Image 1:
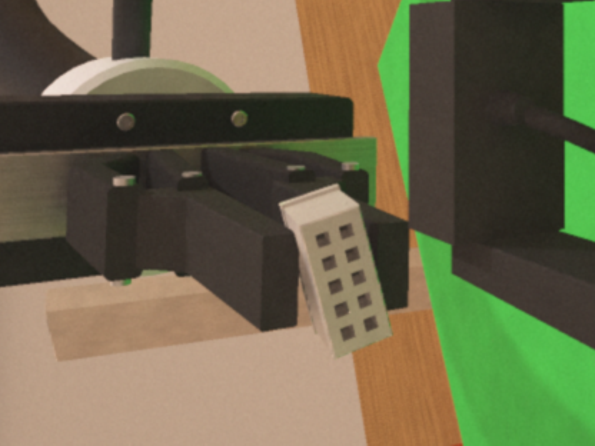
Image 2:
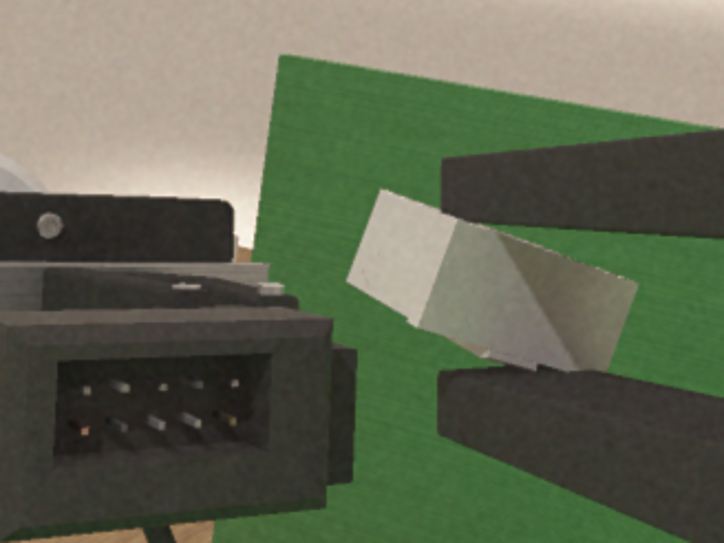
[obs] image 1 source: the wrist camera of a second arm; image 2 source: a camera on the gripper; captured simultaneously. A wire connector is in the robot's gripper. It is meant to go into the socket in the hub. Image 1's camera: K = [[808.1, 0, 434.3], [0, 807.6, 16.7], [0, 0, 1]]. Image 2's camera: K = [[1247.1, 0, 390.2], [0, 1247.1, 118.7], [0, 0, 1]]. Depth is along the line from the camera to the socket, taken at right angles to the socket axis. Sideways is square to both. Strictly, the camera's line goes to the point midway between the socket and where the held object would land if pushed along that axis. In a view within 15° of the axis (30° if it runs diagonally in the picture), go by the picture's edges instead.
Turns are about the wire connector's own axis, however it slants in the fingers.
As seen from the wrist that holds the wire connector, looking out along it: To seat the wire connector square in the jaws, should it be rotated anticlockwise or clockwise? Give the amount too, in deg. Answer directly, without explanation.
Anticlockwise, 16°

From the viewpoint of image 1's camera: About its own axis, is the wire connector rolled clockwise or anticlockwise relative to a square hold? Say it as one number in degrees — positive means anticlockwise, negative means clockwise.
16

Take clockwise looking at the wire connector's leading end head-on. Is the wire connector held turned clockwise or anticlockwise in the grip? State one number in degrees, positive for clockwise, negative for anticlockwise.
-16

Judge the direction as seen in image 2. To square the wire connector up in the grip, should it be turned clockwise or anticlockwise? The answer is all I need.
Anticlockwise
